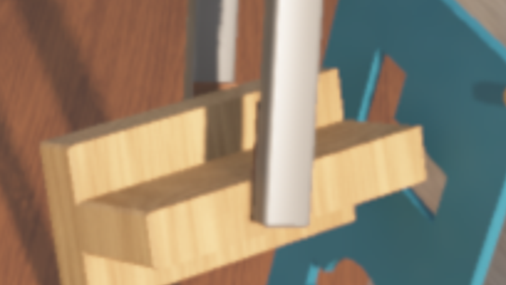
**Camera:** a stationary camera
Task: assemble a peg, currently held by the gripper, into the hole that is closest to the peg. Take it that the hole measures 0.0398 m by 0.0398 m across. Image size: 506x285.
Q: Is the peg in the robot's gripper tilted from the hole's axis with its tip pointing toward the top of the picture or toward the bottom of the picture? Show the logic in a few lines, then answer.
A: Tip at [367, 146]
50 mm back along its center line: [212, 196]
If it were straight, that would be at [183, 165]
The difference has a component of 32.9 px toward the bottom of the picture
At about 4.21 px/mm, that's 32.9 / 4.21 = 7.8 mm
Its tail end leans asin(7.8 / 50) = 9° that way, so its tip points toward the top of the picture
=> Up

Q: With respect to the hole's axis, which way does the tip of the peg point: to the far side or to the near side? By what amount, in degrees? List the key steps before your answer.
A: If it were straight, the peg would be seen about 59° from end-on
It's seen about 48° from end-on
Its tail end leans 59 - 48 = 11° to the near side, so its tip points to the far side
=> Far side, 11 deg

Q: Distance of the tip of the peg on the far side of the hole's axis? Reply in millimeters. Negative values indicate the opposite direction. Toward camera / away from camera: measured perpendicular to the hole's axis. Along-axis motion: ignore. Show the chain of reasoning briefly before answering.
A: Tip at [367, 146], hole at [398, 154]
Gap along the axis ≈ 9.6 mm
Pushed straight in, it lands at [401, 142]
Its miss has a component of 4.0 px to the near side
Scale that way ≈ 2.18 px/mm
Offset = 4.0 / 2.18 = 1.8 mm
=> -1.8

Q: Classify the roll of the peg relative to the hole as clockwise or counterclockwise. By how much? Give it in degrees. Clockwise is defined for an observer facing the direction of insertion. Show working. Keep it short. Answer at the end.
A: Across its tip, its midline runs from [358, 73] to [375, 218]
Matched to the hole, that would run from [384, 82] to [350, 206]
So it's rolled about 27° counterclockwise
=> Counterclockwise, 27 deg
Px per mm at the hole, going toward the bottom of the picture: 4.0
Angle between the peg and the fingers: 101 deg
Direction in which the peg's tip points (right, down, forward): [0.84, -0.24, 0.48]
